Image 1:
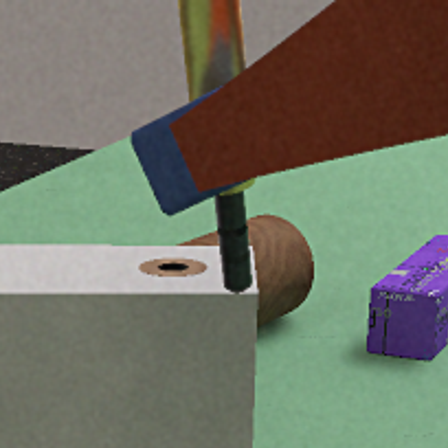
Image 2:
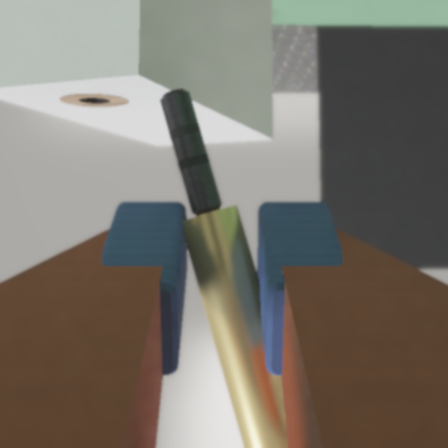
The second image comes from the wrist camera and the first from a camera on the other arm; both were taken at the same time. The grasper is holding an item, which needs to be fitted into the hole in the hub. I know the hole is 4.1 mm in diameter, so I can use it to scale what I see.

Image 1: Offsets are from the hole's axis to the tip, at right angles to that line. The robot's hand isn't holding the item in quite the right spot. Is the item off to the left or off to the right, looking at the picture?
It's off to the right.
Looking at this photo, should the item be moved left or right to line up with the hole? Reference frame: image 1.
It should be moved left.
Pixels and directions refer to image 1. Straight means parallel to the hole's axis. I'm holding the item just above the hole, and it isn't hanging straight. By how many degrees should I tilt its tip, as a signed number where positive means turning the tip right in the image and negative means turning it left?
-7°
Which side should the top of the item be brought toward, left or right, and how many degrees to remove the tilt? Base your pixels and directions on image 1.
Right, 7°
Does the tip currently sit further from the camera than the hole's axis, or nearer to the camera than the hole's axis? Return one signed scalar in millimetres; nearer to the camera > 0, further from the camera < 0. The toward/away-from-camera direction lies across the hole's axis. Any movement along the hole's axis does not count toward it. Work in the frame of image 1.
15
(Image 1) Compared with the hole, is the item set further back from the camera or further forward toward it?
Further forward
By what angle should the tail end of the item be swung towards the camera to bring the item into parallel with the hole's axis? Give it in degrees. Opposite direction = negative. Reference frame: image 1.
-15
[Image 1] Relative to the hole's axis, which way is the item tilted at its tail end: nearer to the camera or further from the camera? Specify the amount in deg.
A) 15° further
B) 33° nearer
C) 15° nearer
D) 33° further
C
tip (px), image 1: [238, 287]
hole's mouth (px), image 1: [173, 267]
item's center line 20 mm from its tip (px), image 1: [222, 131]
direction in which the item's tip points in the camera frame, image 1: [0.14, 0.73, 0.66]
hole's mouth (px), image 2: [94, 100]
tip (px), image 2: [173, 92]
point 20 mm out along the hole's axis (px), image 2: [89, 257]
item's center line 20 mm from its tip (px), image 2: [224, 267]
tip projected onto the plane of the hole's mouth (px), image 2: [173, 77]
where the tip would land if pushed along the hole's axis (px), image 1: [238, 300]
